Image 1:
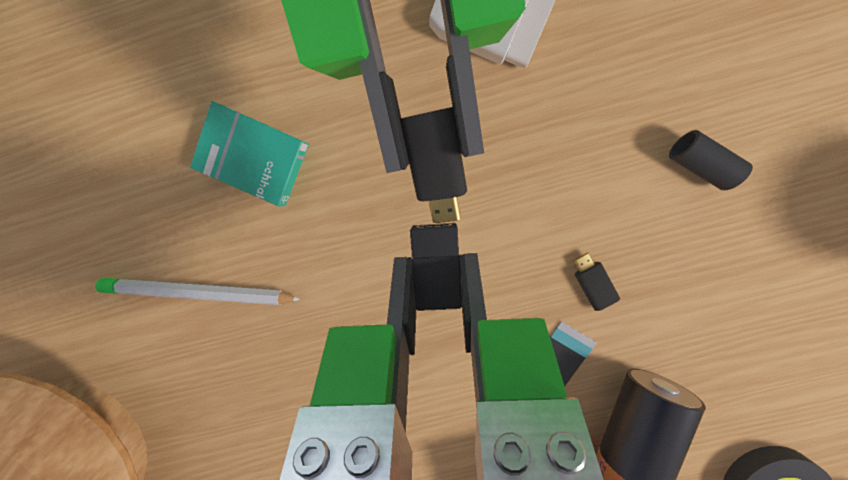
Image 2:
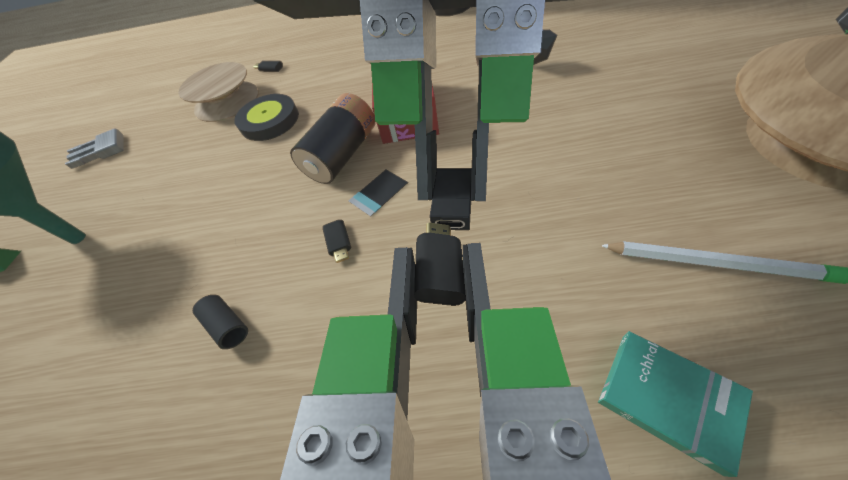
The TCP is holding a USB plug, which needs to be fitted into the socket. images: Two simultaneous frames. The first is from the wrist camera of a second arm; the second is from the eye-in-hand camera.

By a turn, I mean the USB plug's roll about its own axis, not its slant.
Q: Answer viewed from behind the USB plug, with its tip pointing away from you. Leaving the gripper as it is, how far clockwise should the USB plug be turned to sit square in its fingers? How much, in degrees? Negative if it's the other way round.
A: -15

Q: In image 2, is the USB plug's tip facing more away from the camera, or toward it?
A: Away
